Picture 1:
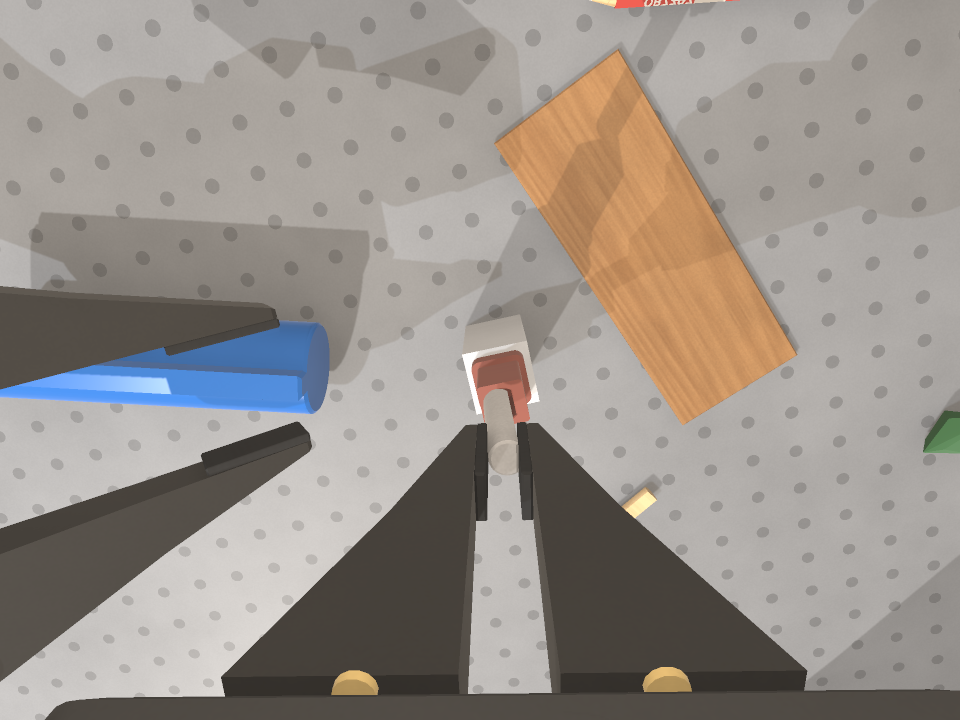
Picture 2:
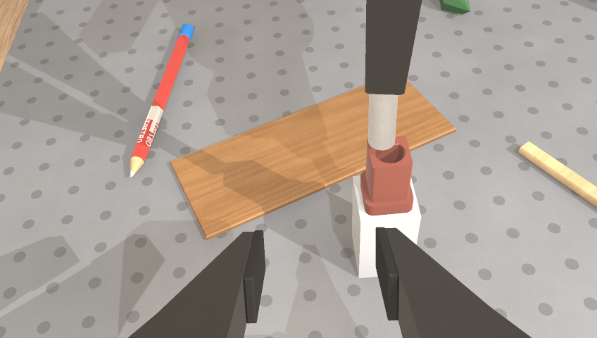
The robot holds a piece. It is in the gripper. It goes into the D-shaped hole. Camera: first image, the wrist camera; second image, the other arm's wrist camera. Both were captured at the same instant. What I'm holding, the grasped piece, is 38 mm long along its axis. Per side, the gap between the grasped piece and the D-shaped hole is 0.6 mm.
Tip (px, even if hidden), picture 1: (498, 402)
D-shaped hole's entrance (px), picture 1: (503, 404)
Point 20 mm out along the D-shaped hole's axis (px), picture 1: (505, 431)
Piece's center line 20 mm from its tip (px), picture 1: (502, 428)
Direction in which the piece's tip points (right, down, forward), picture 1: [-0.03, -0.28, 0.96]
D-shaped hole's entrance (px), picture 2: (389, 151)
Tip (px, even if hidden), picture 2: (381, 142)
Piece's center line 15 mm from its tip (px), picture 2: (382, 109)
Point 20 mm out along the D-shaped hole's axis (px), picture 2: (393, 110)
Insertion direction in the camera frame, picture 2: [0.06, 0.66, 0.75]
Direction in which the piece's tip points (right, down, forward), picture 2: [0.08, 0.68, 0.73]
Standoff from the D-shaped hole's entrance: 6 mm
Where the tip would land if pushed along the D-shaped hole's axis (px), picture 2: (380, 154)
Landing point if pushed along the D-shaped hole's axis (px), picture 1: (498, 395)
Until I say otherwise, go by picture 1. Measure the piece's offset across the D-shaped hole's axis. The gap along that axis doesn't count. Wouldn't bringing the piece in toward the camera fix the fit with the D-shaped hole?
No
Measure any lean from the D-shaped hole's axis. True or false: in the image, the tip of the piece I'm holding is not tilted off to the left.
False
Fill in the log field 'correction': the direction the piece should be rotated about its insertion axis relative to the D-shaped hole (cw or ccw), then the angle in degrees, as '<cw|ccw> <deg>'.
ccw 11
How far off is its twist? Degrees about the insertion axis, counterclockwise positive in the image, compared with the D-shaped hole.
-11
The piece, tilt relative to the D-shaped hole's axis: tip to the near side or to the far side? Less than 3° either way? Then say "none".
none
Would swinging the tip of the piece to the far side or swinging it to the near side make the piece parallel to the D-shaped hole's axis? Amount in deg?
1° to the near side
